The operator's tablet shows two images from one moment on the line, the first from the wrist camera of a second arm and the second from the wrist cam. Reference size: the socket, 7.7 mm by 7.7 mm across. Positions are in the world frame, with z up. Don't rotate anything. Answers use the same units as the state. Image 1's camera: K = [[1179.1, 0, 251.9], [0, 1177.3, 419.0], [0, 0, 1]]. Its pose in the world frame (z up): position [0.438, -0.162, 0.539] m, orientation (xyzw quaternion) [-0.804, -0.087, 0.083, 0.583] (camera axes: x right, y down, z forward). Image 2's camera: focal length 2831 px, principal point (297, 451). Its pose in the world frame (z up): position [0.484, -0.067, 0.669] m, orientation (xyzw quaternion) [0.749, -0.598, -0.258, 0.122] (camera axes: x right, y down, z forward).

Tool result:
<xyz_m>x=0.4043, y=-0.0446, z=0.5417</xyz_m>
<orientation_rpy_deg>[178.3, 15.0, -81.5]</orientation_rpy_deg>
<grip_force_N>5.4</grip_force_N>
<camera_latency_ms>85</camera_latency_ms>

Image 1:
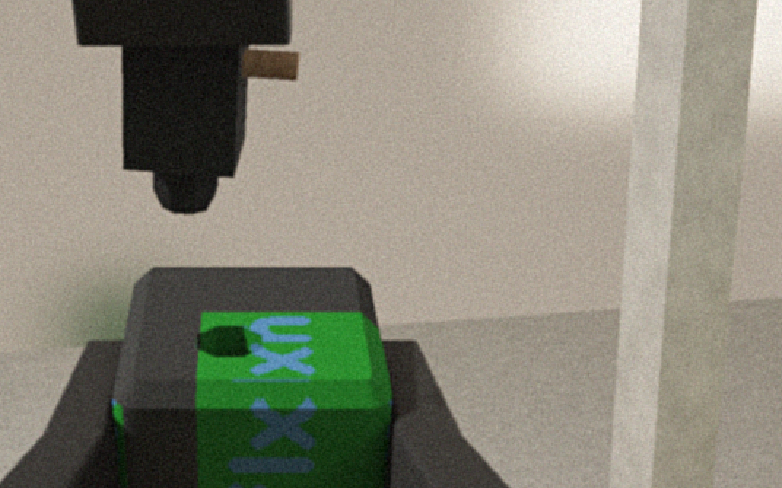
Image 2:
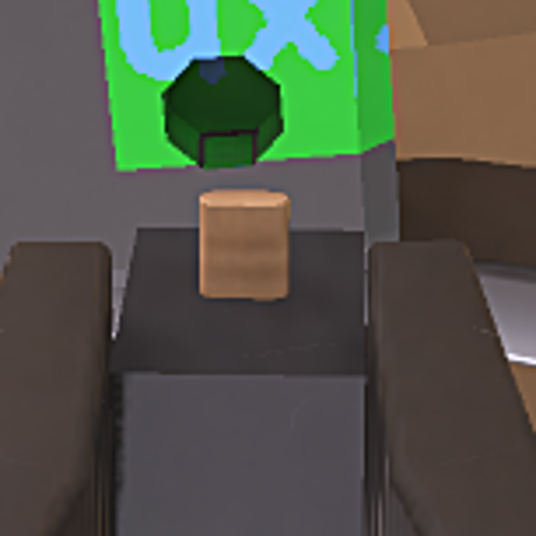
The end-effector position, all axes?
x=0.4043, y=-0.0446, z=0.5417
